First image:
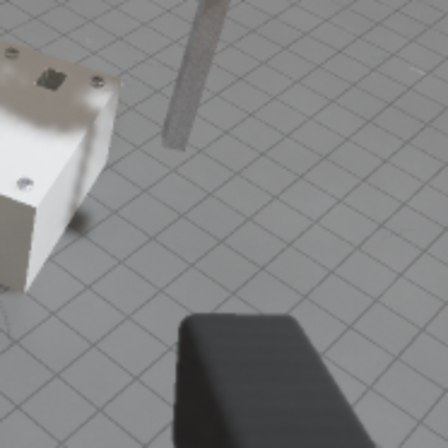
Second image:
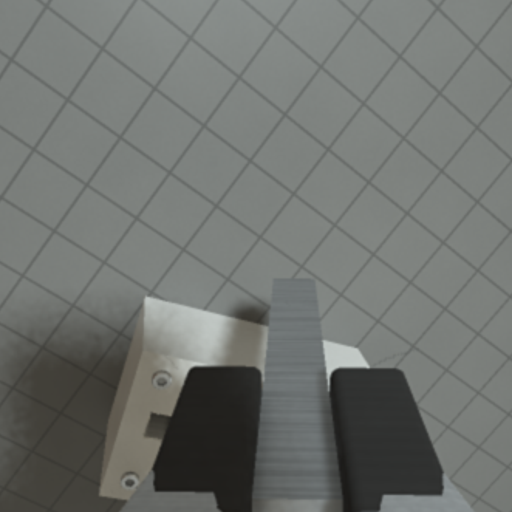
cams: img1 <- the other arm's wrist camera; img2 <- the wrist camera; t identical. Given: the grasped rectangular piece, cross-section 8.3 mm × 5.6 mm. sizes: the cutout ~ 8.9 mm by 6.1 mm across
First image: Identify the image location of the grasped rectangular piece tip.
(173, 141)
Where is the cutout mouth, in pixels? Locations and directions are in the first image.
(51, 78)
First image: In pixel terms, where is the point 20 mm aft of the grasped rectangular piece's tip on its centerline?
(193, 70)
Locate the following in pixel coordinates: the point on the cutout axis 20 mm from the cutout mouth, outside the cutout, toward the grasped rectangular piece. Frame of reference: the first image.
(60, 17)
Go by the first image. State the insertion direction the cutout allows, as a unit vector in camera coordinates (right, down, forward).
[-0.08, 0.74, 0.66]
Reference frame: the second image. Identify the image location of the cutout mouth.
(167, 428)
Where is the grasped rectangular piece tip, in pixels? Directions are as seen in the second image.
(293, 292)
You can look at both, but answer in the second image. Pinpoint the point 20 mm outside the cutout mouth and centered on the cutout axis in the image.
(169, 486)
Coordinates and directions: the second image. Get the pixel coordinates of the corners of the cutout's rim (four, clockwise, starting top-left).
(151, 412), (191, 420), (183, 444), (143, 437)
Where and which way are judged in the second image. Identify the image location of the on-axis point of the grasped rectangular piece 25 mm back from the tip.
(294, 336)
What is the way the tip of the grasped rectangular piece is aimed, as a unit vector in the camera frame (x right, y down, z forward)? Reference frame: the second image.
[0.01, -0.28, 0.96]
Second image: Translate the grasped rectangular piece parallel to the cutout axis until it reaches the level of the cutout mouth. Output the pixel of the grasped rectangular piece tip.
(289, 283)
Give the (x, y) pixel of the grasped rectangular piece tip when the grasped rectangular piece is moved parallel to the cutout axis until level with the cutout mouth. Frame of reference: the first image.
(169, 156)
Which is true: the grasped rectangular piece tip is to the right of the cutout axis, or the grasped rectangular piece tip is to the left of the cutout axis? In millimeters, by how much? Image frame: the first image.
34.2 mm right
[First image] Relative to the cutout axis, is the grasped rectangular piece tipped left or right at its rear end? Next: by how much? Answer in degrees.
3° right
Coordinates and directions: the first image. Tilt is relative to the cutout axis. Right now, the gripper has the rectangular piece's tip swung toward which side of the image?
Left
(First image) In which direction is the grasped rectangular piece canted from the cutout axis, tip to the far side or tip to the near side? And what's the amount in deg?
11° to the near side
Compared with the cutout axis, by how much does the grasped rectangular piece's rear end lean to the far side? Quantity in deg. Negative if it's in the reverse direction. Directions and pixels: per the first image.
11
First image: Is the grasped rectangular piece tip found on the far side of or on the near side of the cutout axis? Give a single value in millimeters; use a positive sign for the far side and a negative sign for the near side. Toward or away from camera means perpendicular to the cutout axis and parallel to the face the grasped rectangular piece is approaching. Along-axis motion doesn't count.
-24.1
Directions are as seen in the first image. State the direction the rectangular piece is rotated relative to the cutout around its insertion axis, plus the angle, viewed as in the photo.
counterclockwise, 18°
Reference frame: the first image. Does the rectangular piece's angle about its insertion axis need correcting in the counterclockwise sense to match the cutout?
No.
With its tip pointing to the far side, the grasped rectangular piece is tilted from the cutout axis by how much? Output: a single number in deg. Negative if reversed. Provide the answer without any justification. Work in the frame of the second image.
6
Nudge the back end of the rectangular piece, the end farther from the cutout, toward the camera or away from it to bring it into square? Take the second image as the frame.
Away from it
